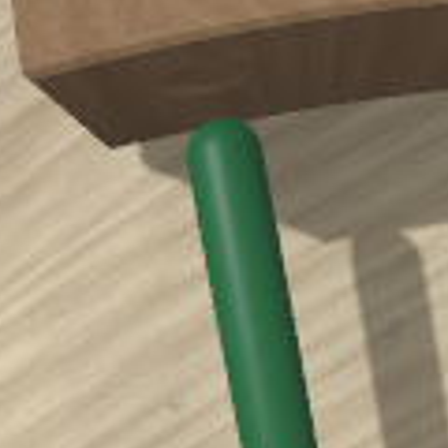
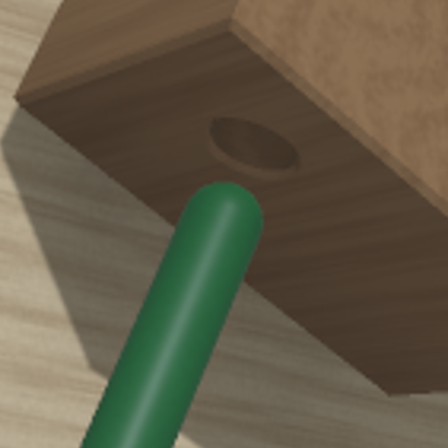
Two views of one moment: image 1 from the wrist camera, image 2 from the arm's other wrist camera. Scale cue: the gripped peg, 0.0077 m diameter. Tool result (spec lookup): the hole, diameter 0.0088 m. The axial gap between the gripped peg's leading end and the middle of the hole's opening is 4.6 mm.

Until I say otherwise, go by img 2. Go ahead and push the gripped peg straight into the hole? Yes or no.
Yes. It's lined up and straight, so push it straight in.
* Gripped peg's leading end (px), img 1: (218, 120)
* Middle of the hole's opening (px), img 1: (207, 79)
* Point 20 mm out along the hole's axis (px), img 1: (241, 267)
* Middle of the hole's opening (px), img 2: (250, 149)
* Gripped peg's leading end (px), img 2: (236, 190)
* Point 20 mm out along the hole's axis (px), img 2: (175, 324)
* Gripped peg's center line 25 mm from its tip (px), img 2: (139, 416)
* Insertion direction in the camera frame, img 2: [0.41, -0.83, 0.38]
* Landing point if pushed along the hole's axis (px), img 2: (252, 151)
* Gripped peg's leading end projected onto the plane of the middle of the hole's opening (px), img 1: (210, 78)

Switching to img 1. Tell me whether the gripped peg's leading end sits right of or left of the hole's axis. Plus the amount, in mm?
Right, 0.3 mm
